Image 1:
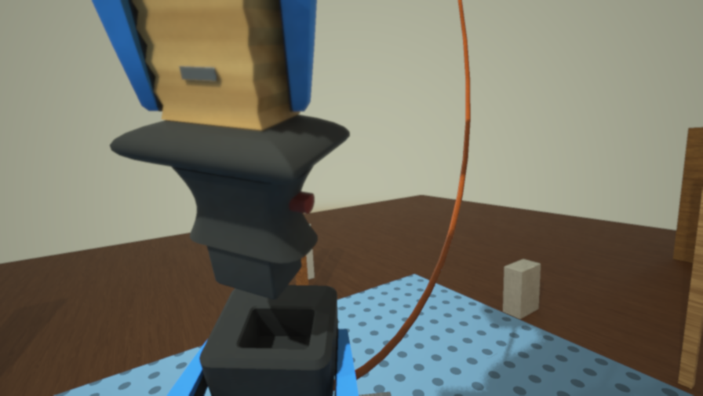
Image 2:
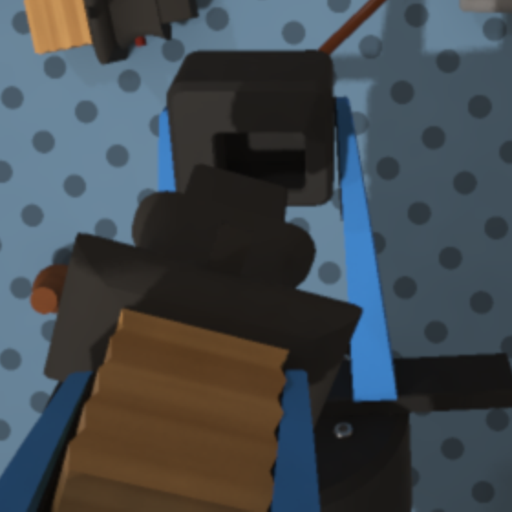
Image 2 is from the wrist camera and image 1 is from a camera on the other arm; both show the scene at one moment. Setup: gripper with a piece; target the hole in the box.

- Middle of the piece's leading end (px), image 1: [260, 275]
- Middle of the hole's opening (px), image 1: [278, 325]
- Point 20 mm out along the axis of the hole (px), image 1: [271, 275]
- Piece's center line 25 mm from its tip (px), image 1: [247, 197]
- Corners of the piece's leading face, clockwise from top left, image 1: [216, 282], [247, 254], [301, 268], [275, 300]
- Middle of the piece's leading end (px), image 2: [233, 202]
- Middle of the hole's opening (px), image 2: [260, 162]
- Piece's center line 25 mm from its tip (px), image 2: [215, 280]
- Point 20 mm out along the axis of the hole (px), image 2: [251, 211]
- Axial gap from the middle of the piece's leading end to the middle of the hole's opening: 19 mm
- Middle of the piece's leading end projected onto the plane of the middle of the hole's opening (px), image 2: [244, 157]
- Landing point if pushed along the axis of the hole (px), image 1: [268, 322]
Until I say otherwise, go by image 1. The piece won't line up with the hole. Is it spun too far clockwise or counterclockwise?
It's spun 19° too far clockwise.
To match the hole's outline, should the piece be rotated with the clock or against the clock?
against
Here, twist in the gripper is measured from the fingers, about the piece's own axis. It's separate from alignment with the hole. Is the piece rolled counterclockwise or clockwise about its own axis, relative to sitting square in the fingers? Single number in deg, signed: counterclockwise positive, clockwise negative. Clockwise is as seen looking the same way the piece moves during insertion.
-19
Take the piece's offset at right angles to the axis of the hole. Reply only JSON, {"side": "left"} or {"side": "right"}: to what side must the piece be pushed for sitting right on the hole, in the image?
{"side": "right"}
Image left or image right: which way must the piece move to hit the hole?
Image right
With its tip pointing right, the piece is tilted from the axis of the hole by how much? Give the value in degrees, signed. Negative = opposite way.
0
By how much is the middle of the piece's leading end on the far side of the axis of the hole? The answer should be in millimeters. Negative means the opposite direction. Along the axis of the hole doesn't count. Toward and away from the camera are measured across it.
3
